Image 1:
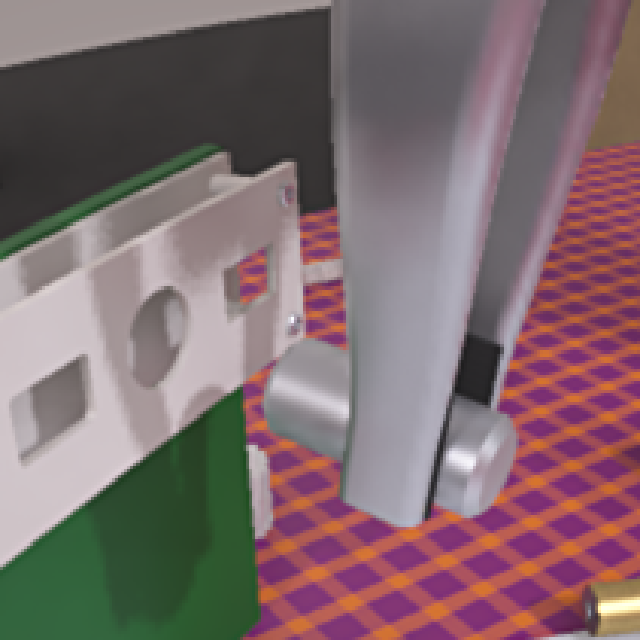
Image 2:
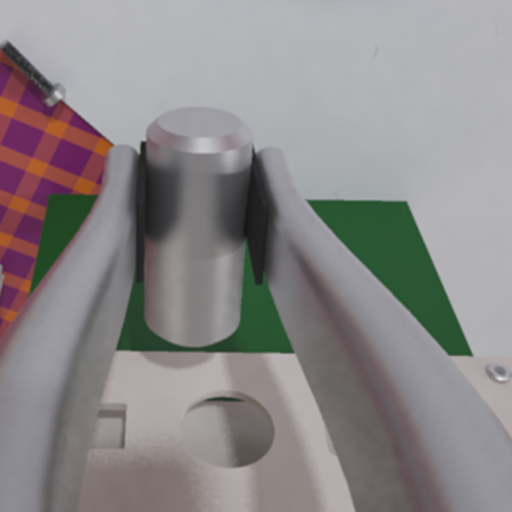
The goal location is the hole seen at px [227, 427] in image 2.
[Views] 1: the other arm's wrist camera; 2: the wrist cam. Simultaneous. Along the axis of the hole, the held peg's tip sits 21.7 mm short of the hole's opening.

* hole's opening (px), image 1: (161, 338)
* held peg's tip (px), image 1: (285, 382)
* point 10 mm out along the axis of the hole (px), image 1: (205, 348)
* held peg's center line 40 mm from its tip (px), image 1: (479, 463)
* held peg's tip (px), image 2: (191, 323)
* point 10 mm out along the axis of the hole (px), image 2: (230, 395)
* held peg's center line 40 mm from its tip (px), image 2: (199, 141)
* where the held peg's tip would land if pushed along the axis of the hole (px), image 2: (187, 395)
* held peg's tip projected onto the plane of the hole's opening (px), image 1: (190, 361)
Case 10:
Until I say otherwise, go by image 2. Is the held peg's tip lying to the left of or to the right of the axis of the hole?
left
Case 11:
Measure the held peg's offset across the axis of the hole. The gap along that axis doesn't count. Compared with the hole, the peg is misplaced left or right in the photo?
Left
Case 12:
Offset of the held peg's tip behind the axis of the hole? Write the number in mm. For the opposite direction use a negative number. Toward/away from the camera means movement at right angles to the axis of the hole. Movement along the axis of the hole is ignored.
7
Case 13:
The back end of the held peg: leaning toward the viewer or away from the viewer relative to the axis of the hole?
away
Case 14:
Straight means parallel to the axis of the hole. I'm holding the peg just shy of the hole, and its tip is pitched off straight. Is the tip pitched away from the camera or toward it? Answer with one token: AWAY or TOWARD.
TOWARD
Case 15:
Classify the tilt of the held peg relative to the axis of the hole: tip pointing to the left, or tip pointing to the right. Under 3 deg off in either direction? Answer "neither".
neither
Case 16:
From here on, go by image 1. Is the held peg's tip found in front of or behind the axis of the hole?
behind
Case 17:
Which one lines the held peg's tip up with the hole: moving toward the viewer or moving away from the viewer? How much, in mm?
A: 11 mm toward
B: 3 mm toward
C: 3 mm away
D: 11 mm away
A
